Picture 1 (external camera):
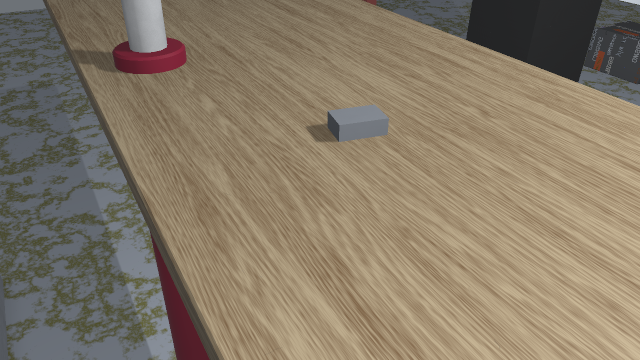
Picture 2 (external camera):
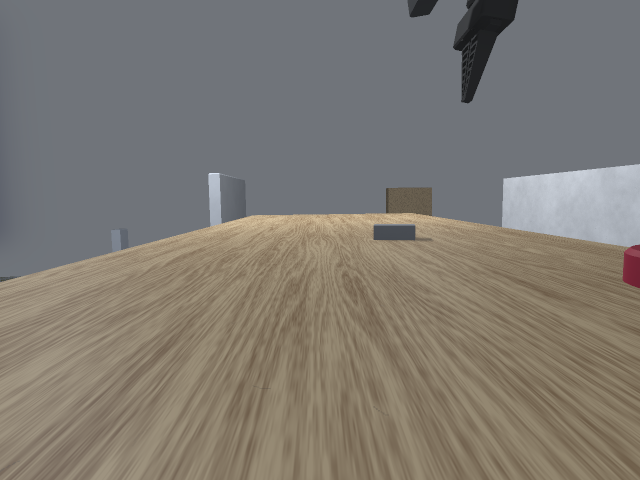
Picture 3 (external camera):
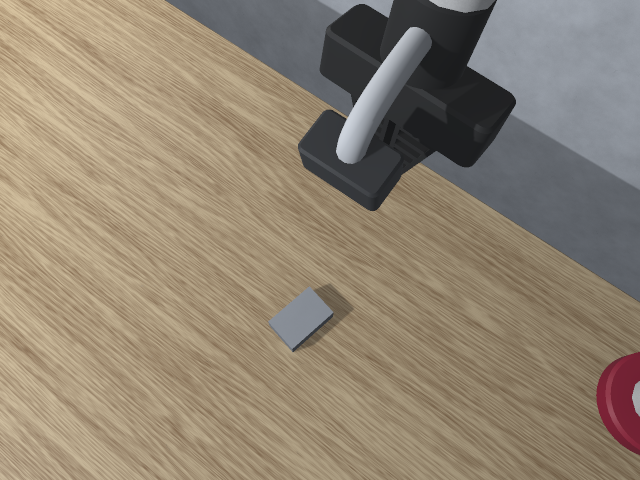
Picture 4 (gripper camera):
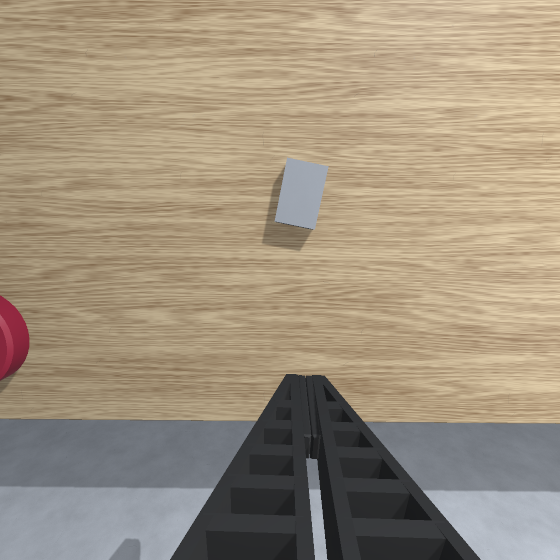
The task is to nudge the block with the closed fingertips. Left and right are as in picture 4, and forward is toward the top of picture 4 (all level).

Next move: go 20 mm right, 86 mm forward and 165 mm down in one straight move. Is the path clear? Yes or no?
No
